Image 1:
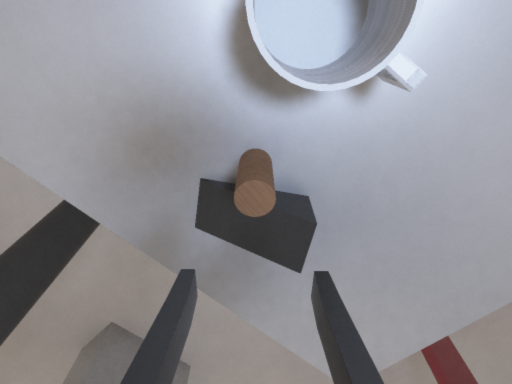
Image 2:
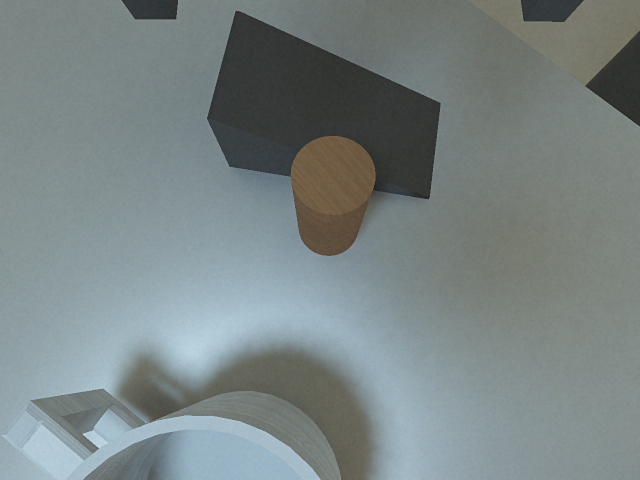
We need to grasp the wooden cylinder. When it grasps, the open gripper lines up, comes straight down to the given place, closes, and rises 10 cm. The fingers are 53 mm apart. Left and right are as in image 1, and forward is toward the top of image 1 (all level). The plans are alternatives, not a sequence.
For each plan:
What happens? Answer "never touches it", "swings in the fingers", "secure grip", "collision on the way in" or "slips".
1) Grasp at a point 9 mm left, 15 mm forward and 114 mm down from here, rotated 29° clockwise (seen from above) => collision on the way in
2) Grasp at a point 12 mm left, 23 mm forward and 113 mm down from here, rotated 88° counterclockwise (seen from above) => collision on the way in
